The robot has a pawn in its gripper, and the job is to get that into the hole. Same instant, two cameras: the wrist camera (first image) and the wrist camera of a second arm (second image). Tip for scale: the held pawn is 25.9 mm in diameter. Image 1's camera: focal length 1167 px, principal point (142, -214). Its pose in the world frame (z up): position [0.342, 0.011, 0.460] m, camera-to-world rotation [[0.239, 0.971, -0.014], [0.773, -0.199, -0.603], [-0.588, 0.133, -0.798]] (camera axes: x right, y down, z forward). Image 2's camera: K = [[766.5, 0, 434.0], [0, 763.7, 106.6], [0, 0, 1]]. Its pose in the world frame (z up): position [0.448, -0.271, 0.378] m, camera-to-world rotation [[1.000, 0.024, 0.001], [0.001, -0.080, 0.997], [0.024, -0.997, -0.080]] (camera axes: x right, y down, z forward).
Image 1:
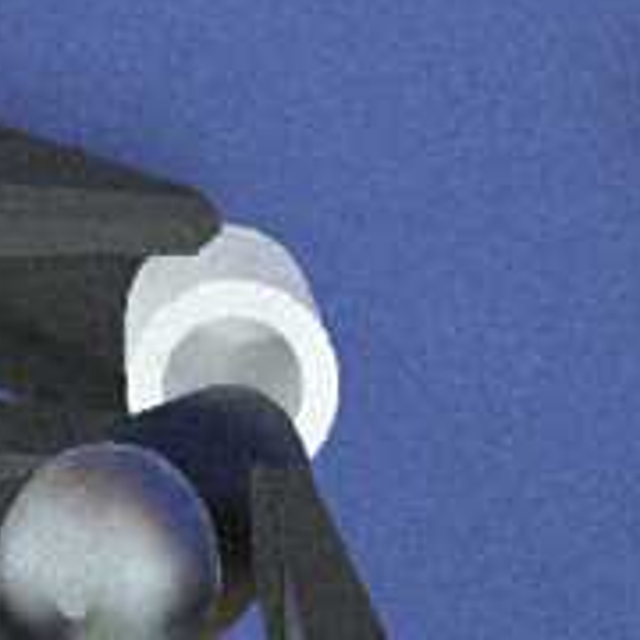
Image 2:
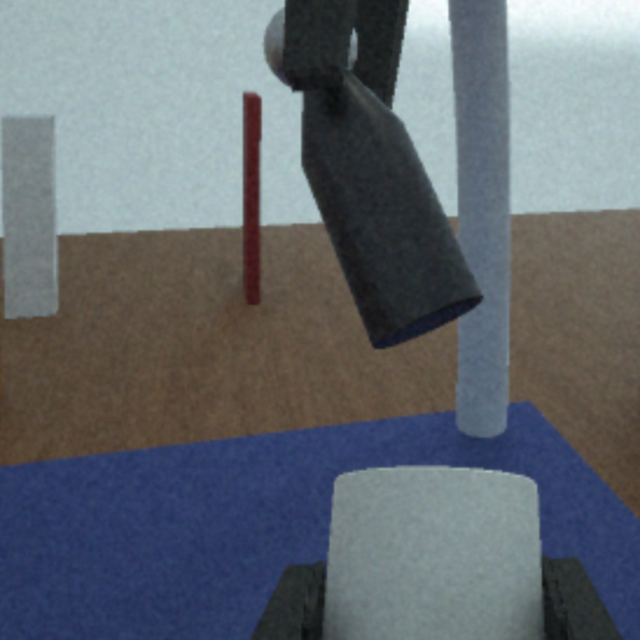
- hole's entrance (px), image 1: (233, 387)
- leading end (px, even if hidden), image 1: (231, 474)
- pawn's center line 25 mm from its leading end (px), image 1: (200, 498)
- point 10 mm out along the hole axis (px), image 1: (238, 415)
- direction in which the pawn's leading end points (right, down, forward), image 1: [0.24, 0.39, 0.89]
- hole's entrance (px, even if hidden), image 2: (435, 482)
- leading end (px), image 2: (429, 324)
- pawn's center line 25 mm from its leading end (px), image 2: (385, 220)
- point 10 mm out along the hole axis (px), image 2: (436, 428)
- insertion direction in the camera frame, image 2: [-0.02, 0.83, -0.56]
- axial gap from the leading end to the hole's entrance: 30.3 mm
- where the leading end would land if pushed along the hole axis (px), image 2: (426, 480)
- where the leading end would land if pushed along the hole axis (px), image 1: (215, 380)

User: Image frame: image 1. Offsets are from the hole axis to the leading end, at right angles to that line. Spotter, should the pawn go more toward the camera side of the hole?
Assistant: No

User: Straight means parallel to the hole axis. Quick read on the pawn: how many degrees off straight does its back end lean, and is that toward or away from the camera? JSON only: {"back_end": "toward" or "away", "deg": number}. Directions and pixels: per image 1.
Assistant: {"back_end": "toward", "deg": 24.7}

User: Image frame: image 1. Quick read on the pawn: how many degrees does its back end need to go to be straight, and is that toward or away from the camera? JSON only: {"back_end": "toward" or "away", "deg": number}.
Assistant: {"back_end": "away", "deg": 24.7}

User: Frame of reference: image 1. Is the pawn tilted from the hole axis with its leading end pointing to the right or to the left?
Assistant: right

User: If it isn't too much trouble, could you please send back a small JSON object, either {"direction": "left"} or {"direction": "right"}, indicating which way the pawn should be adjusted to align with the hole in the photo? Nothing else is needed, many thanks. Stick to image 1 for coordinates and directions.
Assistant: {"direction": "right"}

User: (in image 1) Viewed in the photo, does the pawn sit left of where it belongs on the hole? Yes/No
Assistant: Yes

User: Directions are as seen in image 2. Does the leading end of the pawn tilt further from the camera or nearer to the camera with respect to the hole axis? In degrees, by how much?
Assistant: 10.5° further

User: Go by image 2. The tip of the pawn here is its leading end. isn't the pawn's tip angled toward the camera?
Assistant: no
